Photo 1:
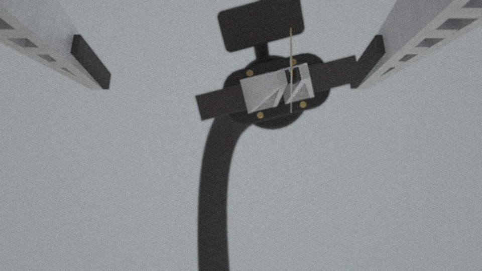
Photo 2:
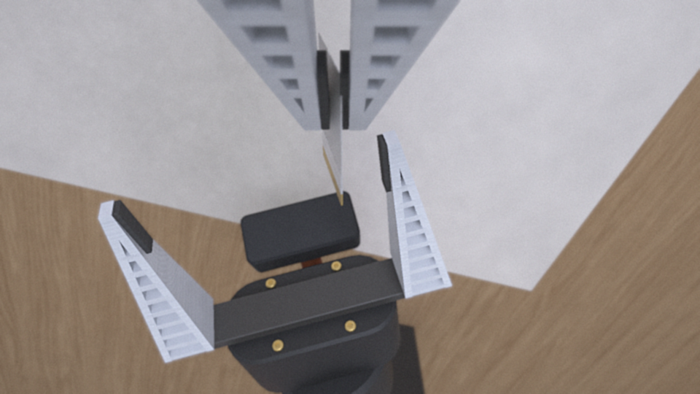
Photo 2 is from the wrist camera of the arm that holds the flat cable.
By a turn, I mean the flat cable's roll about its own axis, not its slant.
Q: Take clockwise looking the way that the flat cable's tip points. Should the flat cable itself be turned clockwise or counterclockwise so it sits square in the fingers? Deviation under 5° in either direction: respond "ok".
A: Clockwise

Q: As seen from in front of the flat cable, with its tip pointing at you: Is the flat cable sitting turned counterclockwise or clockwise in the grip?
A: Clockwise

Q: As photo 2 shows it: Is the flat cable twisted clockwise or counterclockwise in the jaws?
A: Counterclockwise
